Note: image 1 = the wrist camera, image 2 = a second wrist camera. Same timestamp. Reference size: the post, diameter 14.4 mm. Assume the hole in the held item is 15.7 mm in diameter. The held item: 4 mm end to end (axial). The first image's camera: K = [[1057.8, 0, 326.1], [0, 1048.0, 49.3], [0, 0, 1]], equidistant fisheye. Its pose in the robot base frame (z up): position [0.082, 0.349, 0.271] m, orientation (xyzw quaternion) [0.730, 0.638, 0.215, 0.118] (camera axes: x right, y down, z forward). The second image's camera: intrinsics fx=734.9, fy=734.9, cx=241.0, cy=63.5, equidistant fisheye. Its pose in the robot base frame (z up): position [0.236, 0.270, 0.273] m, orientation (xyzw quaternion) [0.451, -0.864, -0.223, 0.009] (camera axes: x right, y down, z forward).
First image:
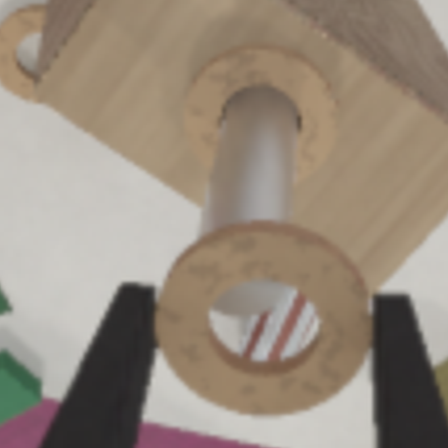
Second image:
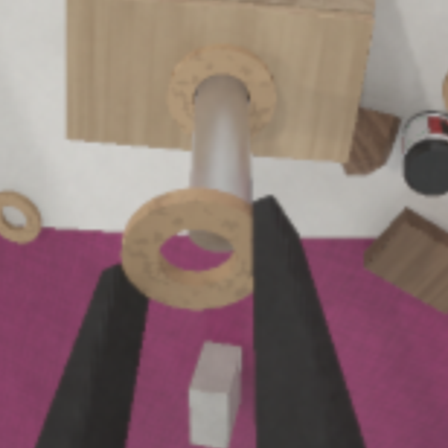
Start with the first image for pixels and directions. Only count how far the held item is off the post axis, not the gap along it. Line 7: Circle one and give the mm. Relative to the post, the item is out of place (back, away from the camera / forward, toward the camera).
Back, away from the camera, 1.8 mm

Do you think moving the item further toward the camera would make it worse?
No

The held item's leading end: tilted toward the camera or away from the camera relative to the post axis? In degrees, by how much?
away, 4°

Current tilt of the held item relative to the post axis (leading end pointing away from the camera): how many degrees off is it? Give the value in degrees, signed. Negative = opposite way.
4

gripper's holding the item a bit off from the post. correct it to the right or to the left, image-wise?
to the left

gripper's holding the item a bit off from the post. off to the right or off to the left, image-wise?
to the right
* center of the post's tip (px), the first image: (238, 277)
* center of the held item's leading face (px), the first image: (264, 314)
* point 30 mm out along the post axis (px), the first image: (220, 406)
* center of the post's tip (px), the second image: (220, 225)
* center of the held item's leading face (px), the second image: (196, 244)
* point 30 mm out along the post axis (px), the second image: (219, 327)
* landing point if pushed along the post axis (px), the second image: (197, 226)
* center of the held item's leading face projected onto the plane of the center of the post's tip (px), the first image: (266, 291)
